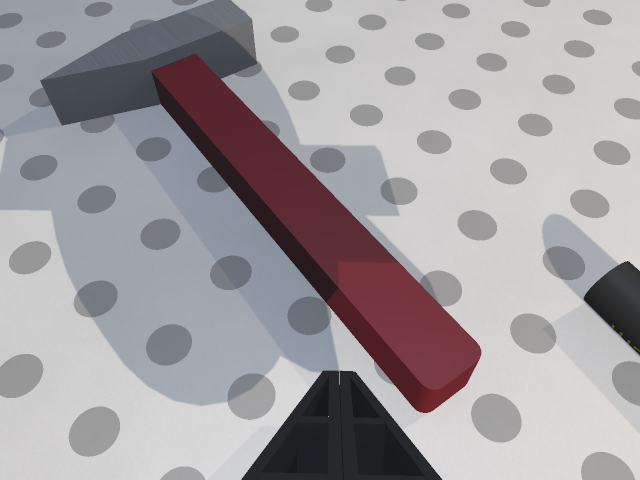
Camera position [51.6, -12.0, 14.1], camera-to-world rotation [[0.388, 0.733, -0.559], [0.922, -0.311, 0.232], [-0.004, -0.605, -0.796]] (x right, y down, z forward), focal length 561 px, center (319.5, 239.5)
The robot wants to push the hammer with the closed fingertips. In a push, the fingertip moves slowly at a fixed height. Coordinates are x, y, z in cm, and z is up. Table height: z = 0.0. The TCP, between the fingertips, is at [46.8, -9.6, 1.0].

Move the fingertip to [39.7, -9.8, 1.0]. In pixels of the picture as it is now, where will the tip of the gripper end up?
[240, 191]

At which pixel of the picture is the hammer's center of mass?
[181, 71]

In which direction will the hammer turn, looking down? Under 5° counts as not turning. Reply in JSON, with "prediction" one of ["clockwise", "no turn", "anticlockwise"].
{"prediction": "no turn"}
